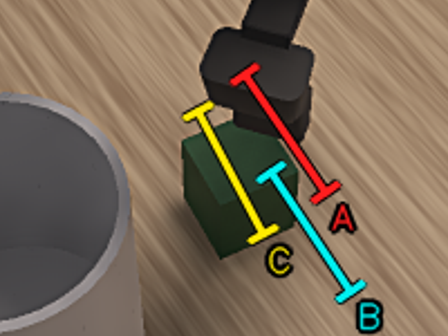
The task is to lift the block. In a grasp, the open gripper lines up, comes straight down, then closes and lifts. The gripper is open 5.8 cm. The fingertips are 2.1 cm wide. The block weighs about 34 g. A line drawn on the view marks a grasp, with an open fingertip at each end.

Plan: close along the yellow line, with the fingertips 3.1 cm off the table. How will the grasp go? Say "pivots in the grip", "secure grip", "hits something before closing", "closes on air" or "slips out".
secure grip
